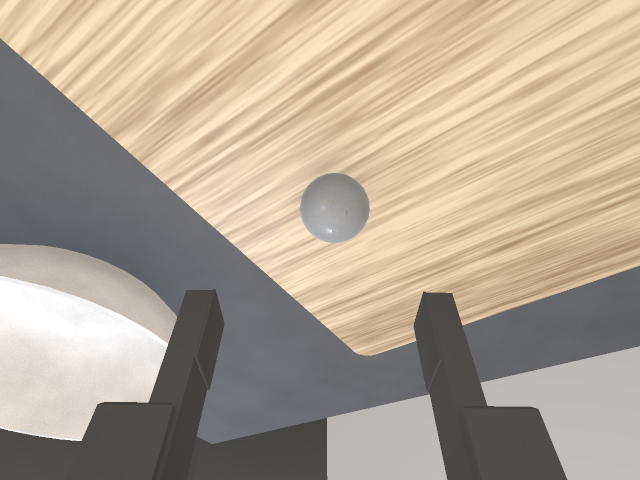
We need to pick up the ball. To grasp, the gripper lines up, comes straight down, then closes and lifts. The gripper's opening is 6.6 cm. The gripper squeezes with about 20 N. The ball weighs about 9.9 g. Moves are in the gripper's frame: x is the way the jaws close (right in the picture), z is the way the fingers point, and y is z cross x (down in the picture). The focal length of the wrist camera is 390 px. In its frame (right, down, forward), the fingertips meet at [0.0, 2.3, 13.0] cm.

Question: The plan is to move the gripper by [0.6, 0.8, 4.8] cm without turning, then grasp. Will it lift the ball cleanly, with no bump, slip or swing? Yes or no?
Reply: No

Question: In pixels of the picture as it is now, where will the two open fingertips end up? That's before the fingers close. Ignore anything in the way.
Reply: [258, 231] and [408, 232]

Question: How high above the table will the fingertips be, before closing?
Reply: 2.8 cm
